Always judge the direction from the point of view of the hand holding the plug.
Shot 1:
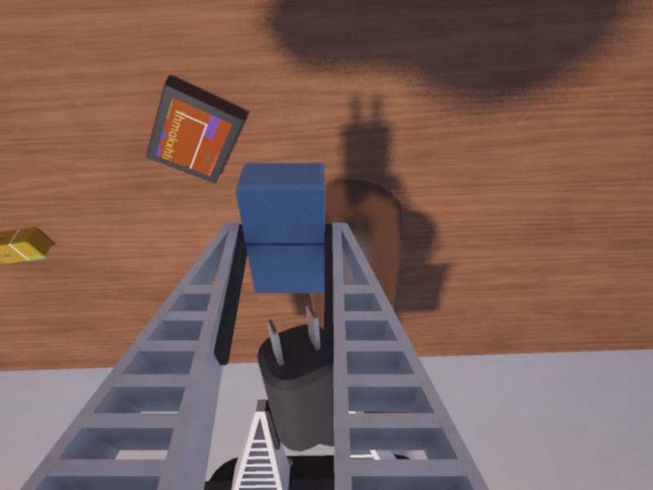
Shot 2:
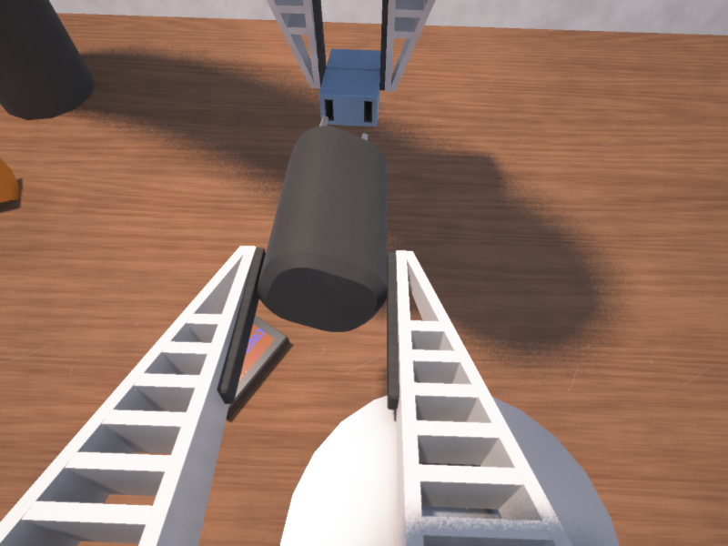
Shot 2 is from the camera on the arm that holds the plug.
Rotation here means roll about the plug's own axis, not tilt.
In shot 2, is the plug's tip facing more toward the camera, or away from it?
away

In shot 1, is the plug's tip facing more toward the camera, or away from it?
toward

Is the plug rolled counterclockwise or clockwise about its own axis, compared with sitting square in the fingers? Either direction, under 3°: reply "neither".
clockwise

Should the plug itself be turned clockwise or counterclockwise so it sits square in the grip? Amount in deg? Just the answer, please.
counterclockwise, 24°
